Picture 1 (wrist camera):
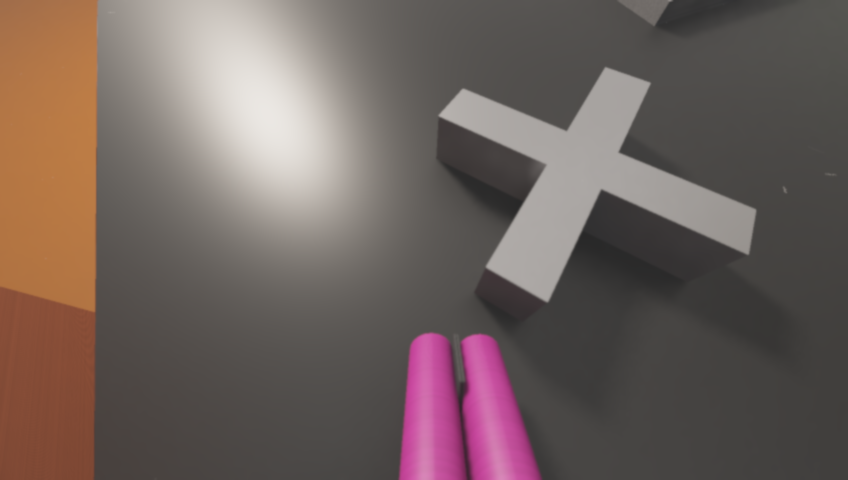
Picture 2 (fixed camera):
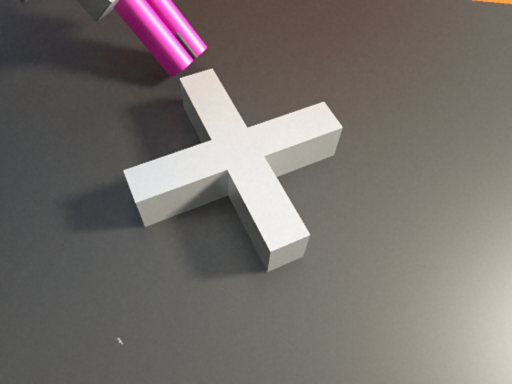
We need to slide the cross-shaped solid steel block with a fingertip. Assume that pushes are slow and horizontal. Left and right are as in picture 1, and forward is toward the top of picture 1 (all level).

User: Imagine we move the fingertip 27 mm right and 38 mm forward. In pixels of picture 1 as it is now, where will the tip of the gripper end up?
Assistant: (519, 256)

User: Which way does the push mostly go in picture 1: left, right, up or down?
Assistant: up

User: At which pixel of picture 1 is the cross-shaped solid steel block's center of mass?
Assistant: (568, 179)

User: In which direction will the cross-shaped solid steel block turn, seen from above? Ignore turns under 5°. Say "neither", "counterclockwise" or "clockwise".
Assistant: neither
